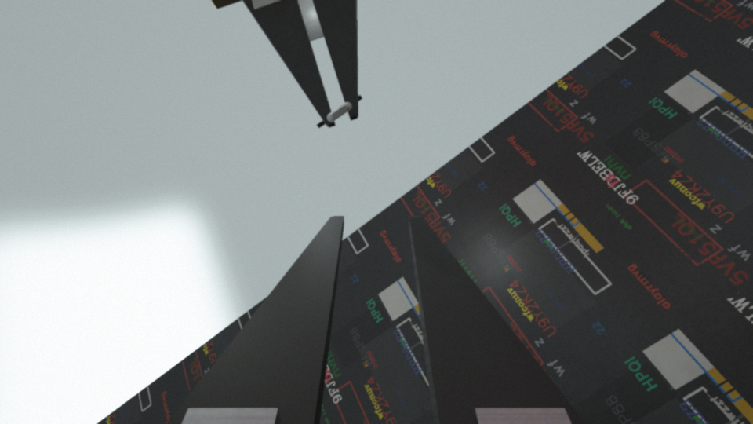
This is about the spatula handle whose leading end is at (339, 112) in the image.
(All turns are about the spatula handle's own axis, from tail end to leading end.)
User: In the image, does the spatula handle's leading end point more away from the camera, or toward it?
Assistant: toward

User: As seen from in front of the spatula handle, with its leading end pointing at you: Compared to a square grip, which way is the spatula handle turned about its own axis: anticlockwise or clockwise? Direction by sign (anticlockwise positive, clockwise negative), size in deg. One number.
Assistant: 15.6

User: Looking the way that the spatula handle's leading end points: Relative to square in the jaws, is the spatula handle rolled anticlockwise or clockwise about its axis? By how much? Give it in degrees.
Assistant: clockwise, 15.6°

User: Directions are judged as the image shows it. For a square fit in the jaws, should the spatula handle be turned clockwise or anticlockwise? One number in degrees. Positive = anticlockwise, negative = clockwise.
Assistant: -15.6

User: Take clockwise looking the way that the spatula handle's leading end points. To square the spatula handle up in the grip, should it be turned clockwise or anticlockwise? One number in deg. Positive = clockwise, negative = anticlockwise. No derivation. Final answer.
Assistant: -15.6
